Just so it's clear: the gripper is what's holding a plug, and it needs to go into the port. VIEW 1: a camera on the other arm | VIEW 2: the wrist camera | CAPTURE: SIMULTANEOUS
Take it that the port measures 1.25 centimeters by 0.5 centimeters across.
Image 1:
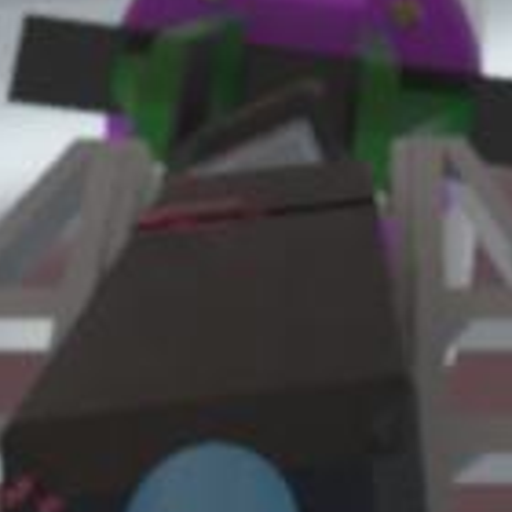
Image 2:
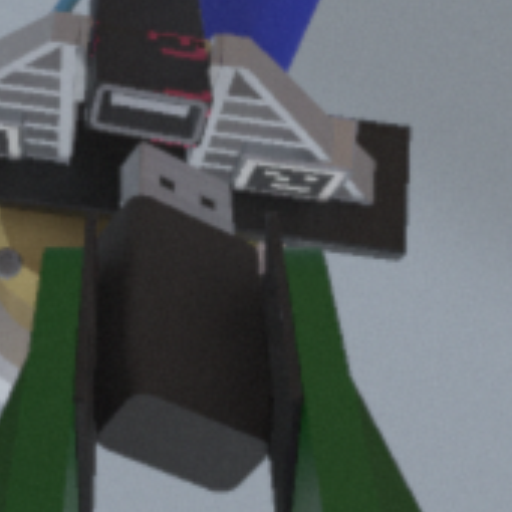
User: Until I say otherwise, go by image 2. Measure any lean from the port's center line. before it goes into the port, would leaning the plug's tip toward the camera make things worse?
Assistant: yes

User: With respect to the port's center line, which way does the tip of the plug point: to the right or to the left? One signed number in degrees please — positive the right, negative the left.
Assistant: 2

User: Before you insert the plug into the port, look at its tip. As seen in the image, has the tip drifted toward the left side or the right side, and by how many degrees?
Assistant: The right side, 2 degrees

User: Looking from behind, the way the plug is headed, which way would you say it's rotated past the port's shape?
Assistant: Clockwise.

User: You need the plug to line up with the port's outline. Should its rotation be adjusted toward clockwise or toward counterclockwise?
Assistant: It should be adjusted toward counterclockwise.

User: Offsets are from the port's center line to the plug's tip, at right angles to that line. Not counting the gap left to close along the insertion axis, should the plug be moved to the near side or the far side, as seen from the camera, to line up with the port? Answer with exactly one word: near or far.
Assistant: near

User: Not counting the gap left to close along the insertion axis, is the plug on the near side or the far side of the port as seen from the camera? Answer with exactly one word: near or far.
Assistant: far

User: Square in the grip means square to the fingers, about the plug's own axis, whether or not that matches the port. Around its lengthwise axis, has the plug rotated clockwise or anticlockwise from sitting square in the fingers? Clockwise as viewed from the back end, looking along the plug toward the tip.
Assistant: Clockwise

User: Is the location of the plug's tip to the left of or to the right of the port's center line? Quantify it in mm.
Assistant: 3 mm right

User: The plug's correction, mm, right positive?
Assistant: -3 mm
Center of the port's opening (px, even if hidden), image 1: (271,219)
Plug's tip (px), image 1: (244,185)
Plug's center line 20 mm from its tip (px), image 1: (261,155)
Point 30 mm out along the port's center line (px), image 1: (286,143)
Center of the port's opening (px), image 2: (148,114)
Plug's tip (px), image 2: (176,174)
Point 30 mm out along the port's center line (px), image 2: (156,270)
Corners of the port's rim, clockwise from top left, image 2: (103,88), (202,106), (192,139), (95,122)
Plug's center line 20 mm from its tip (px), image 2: (179,298)
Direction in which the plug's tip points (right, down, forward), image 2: [0.00, -0.55, 0.84]
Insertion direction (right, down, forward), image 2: [-0.03, -0.49, 0.87]
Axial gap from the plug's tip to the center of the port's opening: 12 mm
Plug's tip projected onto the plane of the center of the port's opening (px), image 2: (171,118)
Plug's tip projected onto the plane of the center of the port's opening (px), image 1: (231,223)
